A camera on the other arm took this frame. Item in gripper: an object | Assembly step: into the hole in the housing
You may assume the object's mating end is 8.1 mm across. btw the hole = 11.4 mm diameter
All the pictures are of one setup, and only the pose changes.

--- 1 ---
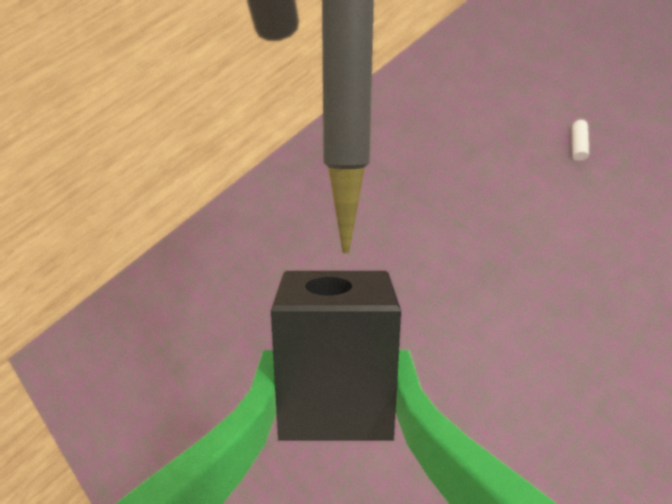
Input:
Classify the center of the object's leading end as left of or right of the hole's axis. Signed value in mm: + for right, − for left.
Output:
+4.0

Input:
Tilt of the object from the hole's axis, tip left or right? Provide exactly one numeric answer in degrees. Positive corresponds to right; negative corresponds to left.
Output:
0

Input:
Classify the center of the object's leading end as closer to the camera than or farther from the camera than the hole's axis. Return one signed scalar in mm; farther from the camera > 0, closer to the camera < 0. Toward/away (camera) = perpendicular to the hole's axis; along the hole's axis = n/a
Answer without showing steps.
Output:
-1.0

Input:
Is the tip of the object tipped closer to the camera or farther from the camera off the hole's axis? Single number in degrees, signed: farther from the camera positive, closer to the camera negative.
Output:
0
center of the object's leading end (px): [345, 252]
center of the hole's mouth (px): [328, 285]
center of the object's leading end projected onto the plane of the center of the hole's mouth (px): [345, 287]
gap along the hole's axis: 8.7 mm

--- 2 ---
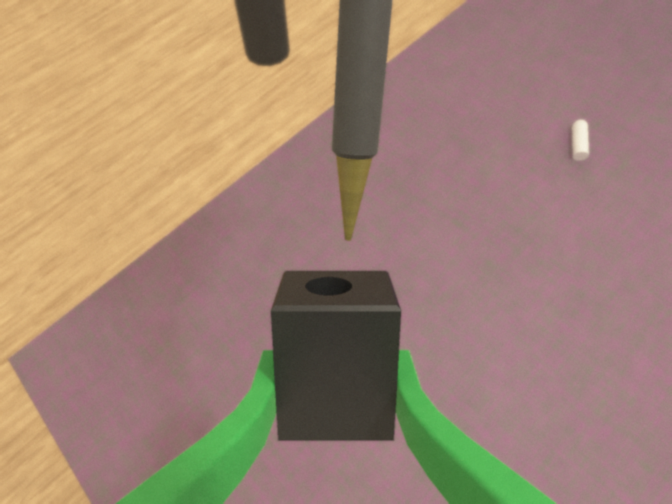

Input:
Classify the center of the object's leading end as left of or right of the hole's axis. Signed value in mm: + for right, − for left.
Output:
+4.6

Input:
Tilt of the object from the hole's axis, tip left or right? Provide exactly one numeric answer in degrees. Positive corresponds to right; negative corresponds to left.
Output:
-3

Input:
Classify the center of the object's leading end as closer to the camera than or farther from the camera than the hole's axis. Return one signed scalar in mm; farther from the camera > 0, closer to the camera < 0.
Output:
+1.5

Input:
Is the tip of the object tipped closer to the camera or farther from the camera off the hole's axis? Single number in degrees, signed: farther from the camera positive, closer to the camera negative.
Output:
+5
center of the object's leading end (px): [347, 239]
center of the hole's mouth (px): [328, 285]
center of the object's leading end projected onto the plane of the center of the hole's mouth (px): [347, 283]
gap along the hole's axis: 11.1 mm

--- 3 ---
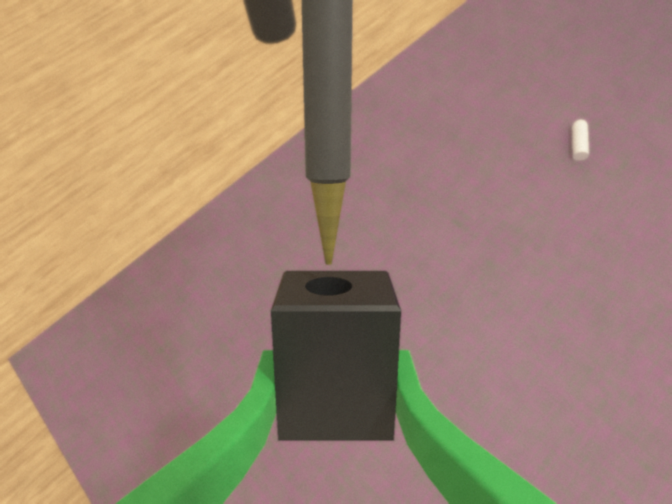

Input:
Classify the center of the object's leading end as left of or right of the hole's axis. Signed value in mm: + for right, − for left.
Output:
0.0

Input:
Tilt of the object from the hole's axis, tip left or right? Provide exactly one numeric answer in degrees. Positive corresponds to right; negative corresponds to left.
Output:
0

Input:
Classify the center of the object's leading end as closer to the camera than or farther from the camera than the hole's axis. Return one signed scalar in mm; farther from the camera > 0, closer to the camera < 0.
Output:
0.0

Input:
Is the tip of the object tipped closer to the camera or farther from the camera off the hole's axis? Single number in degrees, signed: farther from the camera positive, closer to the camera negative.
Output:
0
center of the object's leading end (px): [328, 263]
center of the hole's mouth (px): [328, 285]
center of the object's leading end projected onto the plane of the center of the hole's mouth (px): [328, 285]
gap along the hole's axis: 5.6 mm

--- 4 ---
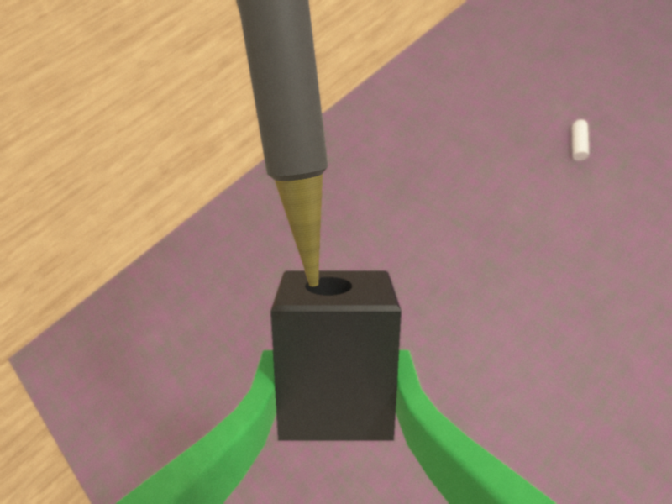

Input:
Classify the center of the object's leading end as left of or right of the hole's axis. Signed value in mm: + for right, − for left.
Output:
-3.0

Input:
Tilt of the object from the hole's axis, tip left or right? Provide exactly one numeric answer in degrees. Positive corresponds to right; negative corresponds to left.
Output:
+6

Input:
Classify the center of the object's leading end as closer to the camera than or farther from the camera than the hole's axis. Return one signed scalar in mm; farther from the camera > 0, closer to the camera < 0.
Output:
-22.7

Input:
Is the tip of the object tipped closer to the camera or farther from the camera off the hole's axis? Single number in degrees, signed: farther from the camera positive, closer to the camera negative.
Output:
+1
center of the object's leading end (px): [313, 284]
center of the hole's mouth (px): [328, 285]
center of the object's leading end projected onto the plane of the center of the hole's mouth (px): [314, 333]
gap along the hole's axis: 10.1 mm

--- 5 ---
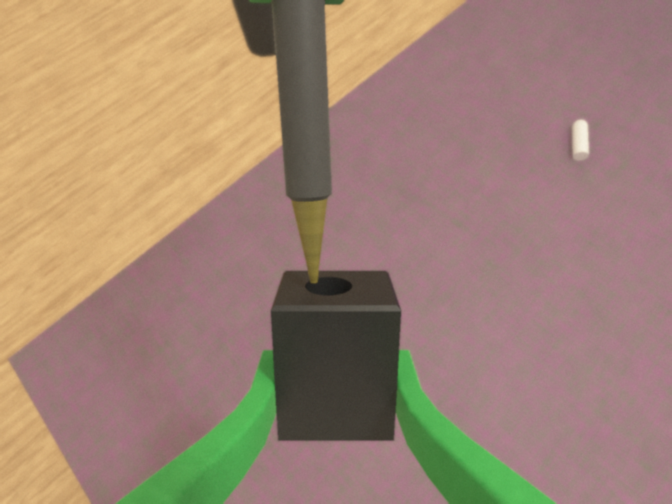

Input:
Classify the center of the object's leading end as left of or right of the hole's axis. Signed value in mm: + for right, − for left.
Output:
-3.5

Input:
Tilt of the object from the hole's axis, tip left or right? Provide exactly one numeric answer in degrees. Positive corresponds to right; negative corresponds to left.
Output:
+2

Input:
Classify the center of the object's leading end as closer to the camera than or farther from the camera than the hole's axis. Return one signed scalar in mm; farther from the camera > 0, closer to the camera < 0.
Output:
-2.8

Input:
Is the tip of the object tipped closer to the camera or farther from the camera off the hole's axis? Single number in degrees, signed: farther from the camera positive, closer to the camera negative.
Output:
-1
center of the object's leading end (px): [313, 281]
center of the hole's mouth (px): [328, 285]
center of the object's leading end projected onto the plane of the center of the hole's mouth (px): [314, 290]
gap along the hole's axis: 2.2 mm

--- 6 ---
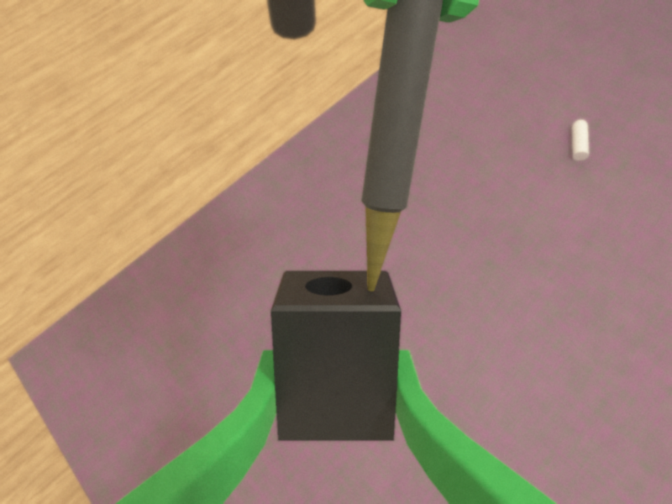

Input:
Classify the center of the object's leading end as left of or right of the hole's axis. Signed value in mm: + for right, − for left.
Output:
+10.0

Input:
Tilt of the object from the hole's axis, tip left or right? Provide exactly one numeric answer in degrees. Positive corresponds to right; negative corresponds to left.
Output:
-6

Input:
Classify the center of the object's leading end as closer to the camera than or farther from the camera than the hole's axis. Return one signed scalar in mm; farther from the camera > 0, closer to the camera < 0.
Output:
-2.5

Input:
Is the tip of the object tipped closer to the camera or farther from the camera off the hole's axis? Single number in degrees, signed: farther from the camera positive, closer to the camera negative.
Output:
0
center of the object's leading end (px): [370, 289]
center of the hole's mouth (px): [328, 285]
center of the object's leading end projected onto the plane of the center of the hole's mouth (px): [370, 290]
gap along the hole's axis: 0.2 mm

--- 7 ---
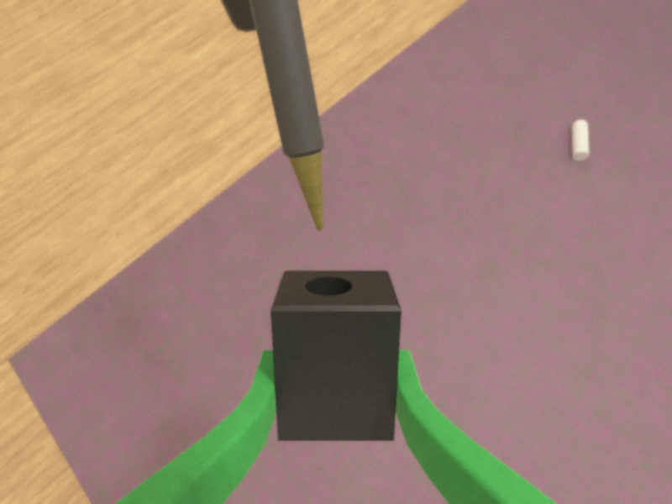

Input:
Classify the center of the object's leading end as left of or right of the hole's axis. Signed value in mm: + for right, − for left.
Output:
-2.0

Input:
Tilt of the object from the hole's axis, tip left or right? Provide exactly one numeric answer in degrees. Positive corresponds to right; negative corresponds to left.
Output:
+10

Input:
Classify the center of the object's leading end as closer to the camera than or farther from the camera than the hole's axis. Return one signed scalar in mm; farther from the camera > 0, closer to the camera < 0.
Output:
+11.3

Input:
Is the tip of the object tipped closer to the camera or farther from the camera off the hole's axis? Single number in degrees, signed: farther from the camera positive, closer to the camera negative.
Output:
+3
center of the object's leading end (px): [320, 229]
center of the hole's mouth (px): [328, 285]
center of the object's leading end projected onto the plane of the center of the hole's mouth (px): [320, 269]
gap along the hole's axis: 10.8 mm

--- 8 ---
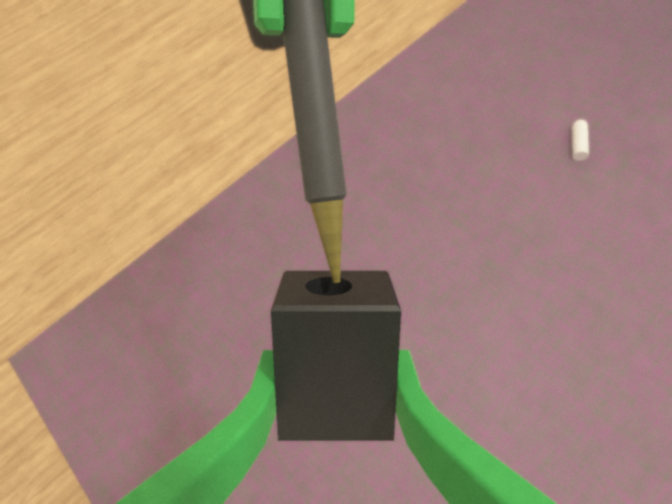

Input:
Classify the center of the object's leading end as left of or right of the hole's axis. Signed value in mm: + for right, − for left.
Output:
+2.0

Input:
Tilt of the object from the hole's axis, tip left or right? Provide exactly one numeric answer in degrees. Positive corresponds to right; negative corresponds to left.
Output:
+7

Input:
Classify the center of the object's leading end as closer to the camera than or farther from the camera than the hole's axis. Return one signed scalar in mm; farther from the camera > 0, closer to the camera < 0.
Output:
+1.6

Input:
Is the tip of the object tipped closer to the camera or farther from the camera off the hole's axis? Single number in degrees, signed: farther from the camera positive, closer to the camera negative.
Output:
-12
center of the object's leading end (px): [336, 281]
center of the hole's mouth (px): [328, 285]
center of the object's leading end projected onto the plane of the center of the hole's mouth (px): [336, 283]
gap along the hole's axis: 0.3 mm
